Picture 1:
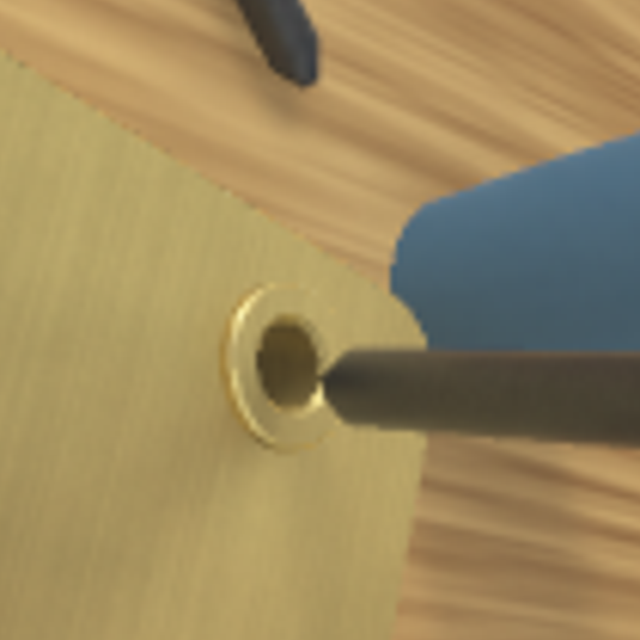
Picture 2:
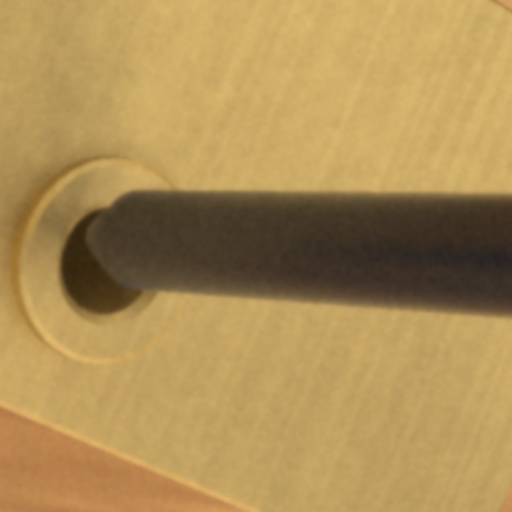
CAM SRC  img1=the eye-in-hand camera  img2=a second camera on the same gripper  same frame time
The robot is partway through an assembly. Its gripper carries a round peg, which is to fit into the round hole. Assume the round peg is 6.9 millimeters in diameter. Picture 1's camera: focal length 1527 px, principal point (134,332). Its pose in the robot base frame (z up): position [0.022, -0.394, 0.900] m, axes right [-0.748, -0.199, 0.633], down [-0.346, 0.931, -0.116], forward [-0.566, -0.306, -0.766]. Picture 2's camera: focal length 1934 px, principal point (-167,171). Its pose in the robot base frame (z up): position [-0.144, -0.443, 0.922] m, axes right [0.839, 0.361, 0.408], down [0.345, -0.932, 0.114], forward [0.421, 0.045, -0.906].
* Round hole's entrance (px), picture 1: (294,365)
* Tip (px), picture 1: (329,386)
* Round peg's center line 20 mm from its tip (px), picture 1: (492,393)
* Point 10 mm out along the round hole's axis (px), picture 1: (379,353)
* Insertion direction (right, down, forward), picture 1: [-0.63, 0.12, 0.77]
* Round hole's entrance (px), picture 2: (113,262)
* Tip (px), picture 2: (99,238)
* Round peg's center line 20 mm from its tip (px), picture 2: (307,247)
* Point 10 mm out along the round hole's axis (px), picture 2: (193,285)
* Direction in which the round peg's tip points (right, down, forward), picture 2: [-0.53, 0.00, 0.85]
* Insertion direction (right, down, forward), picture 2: [-0.41, -0.11, 0.91]
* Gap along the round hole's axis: 2 mm
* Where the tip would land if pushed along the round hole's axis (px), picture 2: (86,234)
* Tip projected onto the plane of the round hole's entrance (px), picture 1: (314,387)
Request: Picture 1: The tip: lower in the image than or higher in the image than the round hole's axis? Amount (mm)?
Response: Lower, 2 mm
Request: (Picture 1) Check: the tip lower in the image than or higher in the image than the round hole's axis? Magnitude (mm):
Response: Lower, 2 mm
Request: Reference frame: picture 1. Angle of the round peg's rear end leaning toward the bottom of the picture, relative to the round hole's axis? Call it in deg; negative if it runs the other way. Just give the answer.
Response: +6
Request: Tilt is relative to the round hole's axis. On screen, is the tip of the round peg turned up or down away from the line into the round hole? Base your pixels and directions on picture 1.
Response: up
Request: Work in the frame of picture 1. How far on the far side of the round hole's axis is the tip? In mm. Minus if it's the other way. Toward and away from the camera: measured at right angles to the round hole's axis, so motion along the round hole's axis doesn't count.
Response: +2
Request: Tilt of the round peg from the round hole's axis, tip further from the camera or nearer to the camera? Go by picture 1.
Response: Further
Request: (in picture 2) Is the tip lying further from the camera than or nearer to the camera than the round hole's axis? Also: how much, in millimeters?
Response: Nearer, 3 mm
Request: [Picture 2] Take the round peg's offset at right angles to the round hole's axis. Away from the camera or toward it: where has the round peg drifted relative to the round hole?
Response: Toward it
